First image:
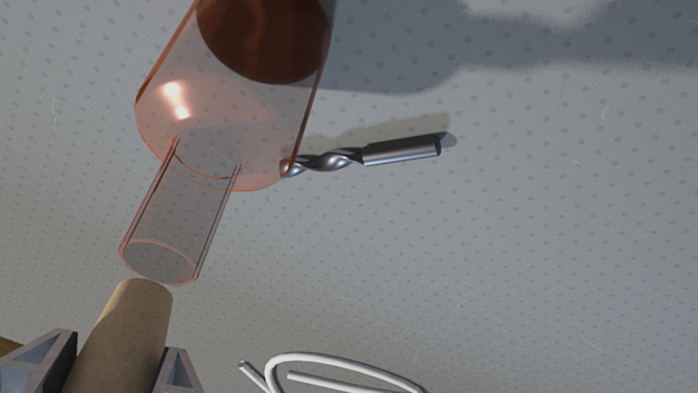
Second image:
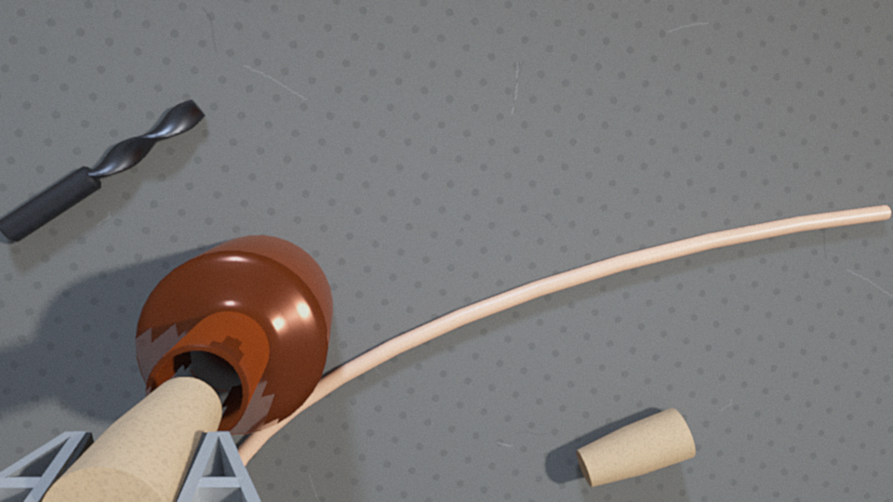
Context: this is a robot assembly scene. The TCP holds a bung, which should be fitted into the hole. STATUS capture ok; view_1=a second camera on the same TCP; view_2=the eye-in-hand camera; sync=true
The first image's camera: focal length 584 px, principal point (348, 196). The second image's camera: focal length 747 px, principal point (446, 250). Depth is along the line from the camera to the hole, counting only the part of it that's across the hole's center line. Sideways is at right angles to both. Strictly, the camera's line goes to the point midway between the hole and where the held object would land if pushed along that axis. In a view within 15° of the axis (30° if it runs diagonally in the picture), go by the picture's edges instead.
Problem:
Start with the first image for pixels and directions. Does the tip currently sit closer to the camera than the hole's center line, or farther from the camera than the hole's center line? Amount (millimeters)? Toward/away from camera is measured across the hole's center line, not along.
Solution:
0.4 mm closer

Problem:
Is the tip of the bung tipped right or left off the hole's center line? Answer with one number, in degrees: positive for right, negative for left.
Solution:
-3.4

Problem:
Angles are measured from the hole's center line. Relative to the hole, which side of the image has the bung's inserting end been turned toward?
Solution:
Left

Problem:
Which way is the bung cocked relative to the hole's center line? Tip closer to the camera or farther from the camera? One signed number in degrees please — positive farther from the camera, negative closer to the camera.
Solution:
+8.8

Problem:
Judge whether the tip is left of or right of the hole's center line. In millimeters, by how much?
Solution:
0.1 mm right
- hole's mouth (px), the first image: (158, 264)
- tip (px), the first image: (144, 295)
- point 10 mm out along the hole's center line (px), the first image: (144, 295)
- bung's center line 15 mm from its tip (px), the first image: (126, 345)
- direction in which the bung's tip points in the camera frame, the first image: [0.04, -0.68, 0.73]
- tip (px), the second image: (186, 409)
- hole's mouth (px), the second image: (197, 394)
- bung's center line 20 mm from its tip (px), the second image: (153, 457)
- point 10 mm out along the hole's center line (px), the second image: (187, 407)
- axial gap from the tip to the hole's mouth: 10.2 mm
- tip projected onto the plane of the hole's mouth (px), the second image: (196, 395)
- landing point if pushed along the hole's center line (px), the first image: (159, 263)

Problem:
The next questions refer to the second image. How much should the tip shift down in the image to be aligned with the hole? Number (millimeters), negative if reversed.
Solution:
-0.4
